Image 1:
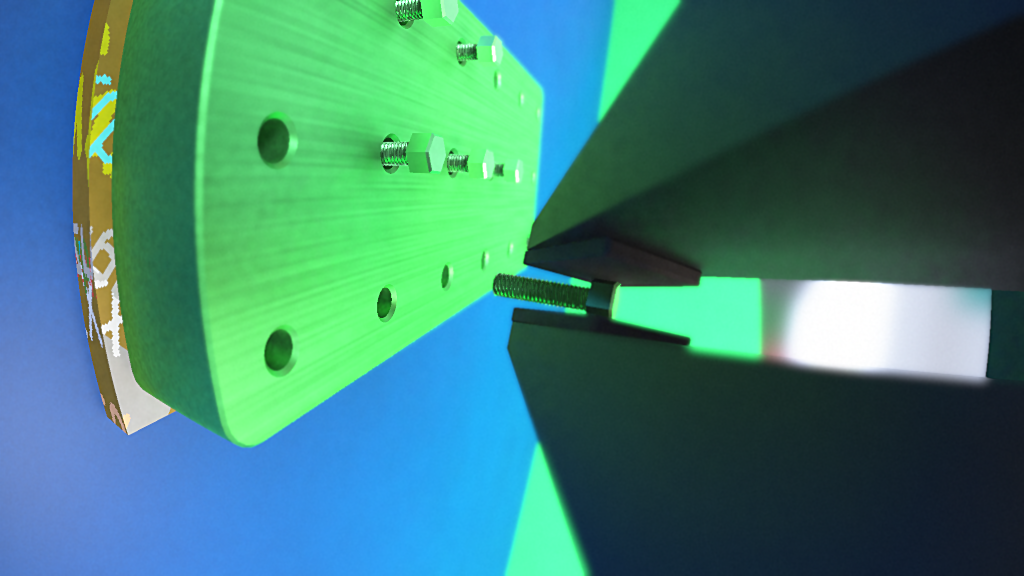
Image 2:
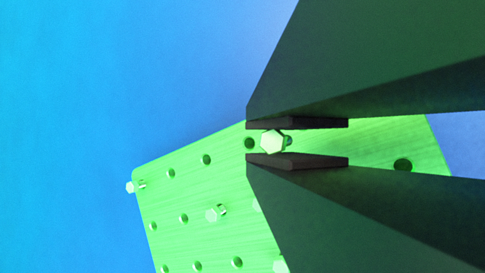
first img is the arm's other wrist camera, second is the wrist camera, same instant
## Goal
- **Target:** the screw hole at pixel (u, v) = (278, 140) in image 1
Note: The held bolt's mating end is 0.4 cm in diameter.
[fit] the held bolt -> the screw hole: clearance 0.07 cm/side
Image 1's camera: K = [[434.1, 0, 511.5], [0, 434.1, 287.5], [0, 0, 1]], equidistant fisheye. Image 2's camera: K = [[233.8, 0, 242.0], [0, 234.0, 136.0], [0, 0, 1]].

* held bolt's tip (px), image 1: x=496, y=283
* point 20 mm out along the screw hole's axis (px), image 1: x=431, y=132
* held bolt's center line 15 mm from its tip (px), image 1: x=588, y=299
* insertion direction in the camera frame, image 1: [-0.96, -0.13, 0.25]
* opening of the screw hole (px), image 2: x=403, y=166
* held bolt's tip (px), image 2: x=286, y=140
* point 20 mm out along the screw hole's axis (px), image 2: x=412, y=179
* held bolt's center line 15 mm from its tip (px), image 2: x=275, y=141
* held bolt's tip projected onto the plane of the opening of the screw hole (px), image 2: x=302, y=137
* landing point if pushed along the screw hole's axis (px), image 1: x=394, y=270
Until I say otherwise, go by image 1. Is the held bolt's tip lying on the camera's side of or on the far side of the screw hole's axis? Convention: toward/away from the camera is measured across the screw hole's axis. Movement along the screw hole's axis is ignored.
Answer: far side
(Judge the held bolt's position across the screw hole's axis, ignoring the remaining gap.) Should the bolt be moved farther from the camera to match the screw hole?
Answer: No
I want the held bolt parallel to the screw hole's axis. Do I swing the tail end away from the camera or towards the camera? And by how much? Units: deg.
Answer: away, 7 degrees
